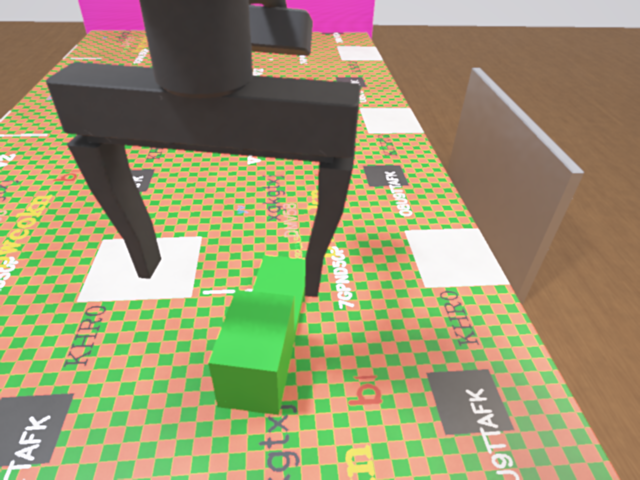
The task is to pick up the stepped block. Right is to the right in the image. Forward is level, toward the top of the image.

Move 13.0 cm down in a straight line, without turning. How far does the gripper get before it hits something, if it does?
About 10.3 cm
